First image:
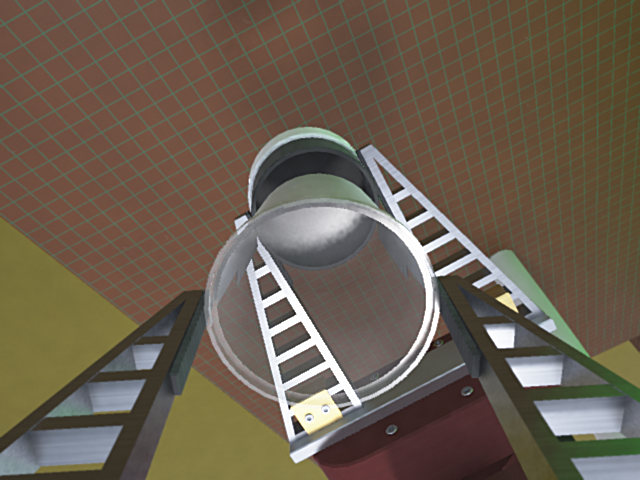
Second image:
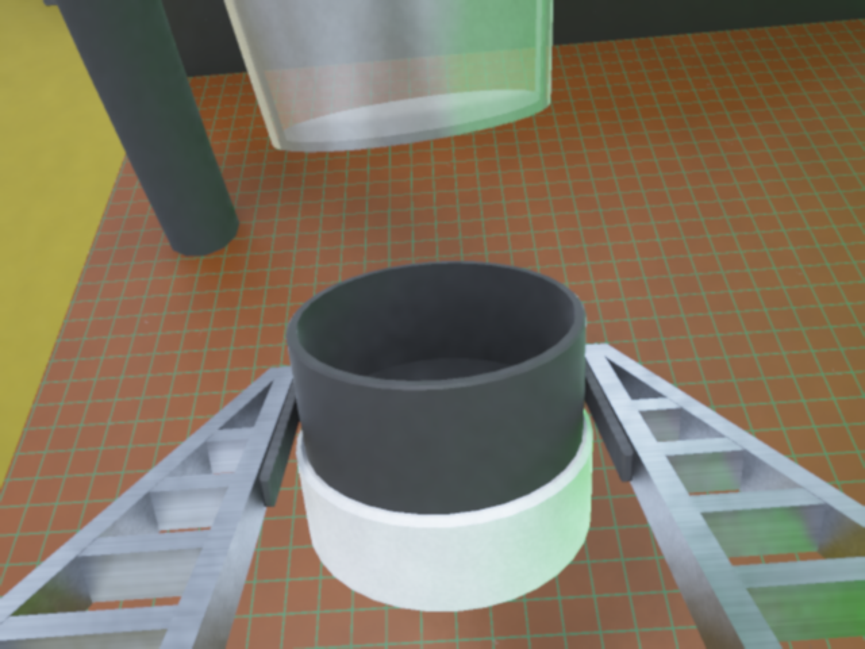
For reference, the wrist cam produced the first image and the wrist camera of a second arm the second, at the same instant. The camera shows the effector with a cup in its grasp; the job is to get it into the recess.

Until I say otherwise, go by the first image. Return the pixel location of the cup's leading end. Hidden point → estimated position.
[318, 236]
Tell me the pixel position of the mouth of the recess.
[316, 211]
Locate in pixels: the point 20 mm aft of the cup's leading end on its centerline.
[319, 261]
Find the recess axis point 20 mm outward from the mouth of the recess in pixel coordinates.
[322, 229]
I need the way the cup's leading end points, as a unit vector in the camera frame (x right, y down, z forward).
[-0.02, -0.35, 0.94]
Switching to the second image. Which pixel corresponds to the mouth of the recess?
[435, 312]
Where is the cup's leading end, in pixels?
[410, 120]
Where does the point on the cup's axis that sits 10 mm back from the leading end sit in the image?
[399, 45]
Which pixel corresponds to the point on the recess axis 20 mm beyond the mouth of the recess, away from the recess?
[426, 187]
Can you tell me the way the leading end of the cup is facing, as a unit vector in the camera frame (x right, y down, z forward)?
[0.14, 0.91, 0.39]
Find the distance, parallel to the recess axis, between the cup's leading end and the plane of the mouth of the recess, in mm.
29.3 mm
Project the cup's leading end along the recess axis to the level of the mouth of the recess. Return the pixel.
[425, 308]
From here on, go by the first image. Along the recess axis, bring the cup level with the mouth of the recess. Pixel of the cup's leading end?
[309, 209]
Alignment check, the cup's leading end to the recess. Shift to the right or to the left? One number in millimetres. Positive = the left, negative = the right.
-1.9
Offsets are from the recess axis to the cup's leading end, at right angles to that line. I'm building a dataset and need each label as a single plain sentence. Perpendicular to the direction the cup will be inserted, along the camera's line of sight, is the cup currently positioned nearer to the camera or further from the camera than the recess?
It is positioned nearer to the camera.
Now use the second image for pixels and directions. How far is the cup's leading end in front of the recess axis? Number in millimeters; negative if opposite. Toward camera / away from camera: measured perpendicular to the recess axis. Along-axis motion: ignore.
-1.9
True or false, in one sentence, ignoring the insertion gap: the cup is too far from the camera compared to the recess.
True, it is too far from the camera.
